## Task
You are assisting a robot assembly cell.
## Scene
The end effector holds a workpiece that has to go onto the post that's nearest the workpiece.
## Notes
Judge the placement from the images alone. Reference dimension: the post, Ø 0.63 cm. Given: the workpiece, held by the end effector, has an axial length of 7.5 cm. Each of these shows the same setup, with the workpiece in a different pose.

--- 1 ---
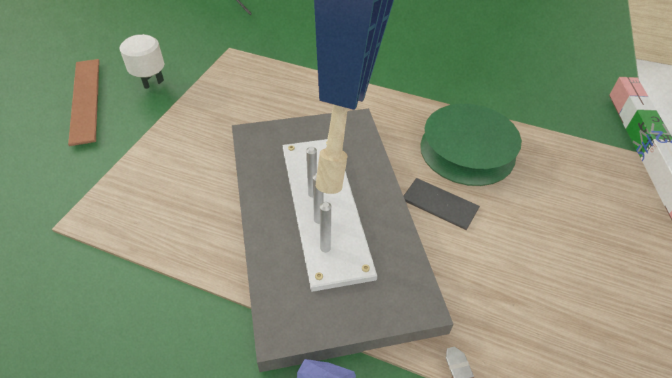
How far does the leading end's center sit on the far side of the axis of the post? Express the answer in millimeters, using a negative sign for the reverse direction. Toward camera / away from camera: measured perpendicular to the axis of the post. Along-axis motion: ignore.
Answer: -1

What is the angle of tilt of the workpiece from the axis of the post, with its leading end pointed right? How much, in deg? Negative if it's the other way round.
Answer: -7

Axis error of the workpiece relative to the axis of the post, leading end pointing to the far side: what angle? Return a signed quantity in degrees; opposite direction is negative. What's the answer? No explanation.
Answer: -17

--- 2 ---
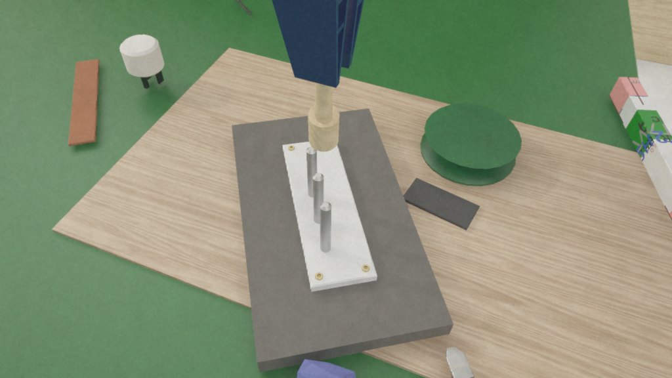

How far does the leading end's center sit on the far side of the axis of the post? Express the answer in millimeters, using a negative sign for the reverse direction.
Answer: 3

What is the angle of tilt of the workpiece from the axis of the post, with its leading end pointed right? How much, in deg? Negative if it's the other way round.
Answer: 0

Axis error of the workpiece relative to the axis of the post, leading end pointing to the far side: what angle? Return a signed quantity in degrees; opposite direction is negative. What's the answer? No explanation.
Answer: 11
